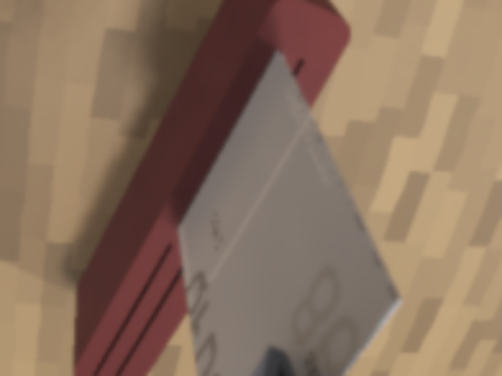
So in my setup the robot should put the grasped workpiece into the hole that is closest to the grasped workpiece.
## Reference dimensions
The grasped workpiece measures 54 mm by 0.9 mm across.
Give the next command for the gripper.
It's lined up and straight, so push it straight in.

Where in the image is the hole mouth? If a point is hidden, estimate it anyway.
(226, 145)

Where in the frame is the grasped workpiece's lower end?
(226, 145)

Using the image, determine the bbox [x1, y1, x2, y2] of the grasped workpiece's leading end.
[180, 54, 278, 225]

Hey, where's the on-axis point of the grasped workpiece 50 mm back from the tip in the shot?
(261, 278)

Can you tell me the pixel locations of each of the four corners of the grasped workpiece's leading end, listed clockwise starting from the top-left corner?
(274, 54), (278, 56), (183, 225), (180, 224)

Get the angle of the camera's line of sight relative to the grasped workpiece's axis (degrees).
30.9°

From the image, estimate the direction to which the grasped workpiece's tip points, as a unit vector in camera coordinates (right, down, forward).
[-0.09, -0.38, 0.92]

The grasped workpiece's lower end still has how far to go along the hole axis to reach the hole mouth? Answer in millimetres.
0.2 mm

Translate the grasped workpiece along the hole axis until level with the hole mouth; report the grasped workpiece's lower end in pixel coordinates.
(226, 144)
